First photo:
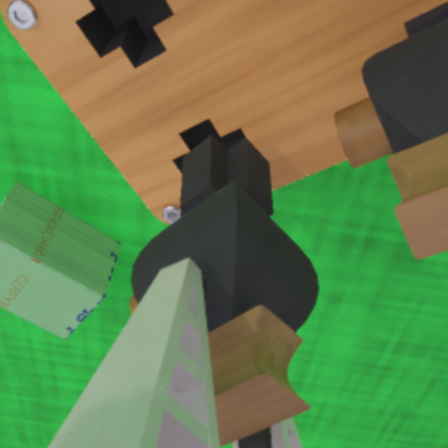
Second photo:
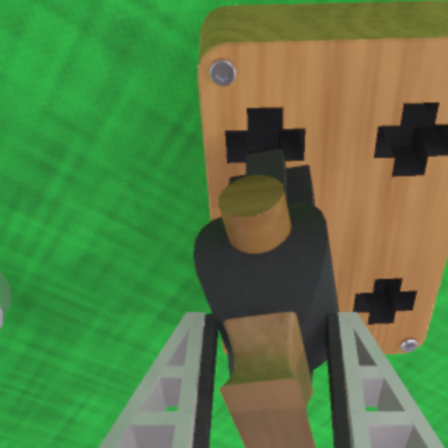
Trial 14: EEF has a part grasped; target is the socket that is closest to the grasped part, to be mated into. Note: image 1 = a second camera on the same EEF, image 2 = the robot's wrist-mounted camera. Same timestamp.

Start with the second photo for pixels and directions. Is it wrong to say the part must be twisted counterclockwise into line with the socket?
Yes
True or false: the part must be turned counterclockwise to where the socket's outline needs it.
False
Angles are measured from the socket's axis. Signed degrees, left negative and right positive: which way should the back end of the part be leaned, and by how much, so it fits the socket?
+4°
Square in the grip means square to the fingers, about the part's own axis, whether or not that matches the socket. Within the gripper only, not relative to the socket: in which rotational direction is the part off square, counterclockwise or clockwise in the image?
Counterclockwise
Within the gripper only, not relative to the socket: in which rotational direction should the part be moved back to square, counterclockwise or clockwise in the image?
Clockwise
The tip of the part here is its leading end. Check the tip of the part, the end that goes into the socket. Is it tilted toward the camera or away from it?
Toward the camera
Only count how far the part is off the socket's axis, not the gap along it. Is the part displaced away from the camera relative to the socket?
Yes
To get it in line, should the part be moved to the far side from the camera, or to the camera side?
To the camera side, 4.6 mm.
